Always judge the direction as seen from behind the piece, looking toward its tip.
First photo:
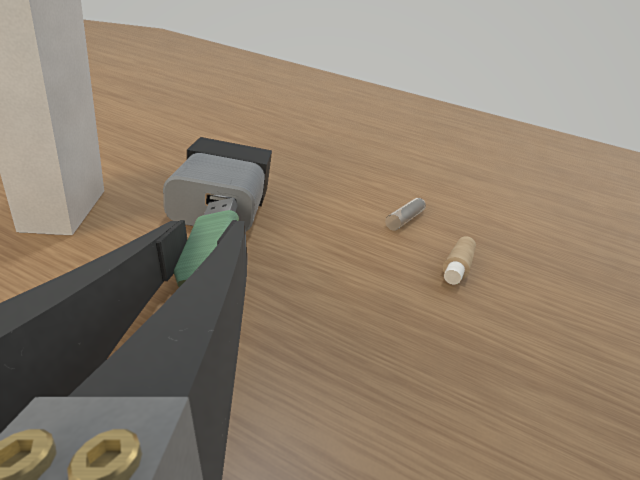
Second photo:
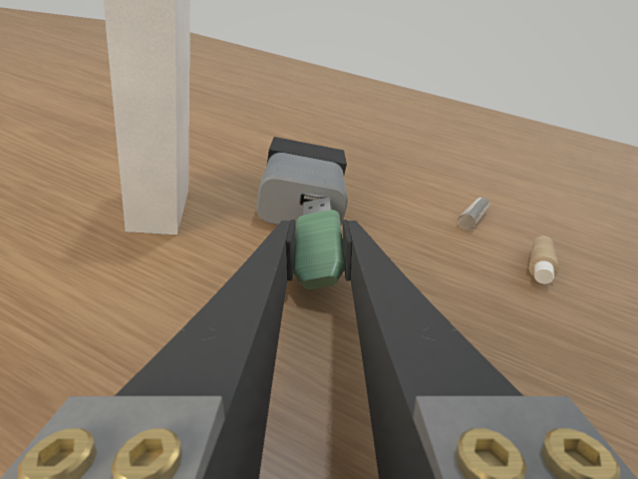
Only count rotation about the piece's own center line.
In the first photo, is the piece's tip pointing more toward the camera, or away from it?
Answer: Away
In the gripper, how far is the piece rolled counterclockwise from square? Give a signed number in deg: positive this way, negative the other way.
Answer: 13
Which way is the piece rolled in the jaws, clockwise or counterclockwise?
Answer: Counterclockwise
